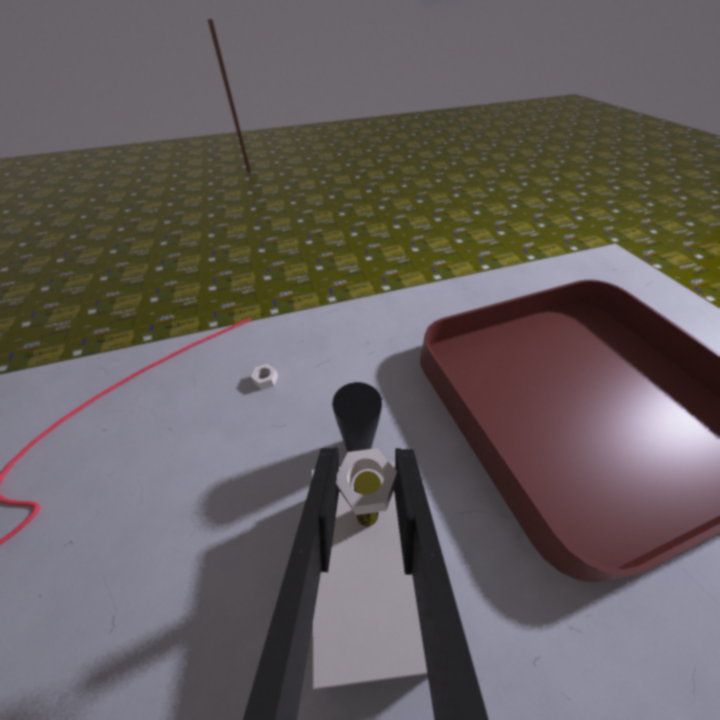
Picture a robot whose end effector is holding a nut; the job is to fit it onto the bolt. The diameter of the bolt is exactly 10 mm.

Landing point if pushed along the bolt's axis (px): (367, 497)
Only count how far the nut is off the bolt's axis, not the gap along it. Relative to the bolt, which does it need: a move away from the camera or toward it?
away
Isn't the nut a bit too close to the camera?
Yes
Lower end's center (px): (367, 485)
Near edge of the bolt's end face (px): (367, 498)
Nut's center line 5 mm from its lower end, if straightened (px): (368, 480)
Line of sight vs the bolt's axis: 19°
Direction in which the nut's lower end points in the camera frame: [0.11, 0.63, 0.77]
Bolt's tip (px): (367, 484)
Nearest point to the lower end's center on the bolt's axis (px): (367, 471)
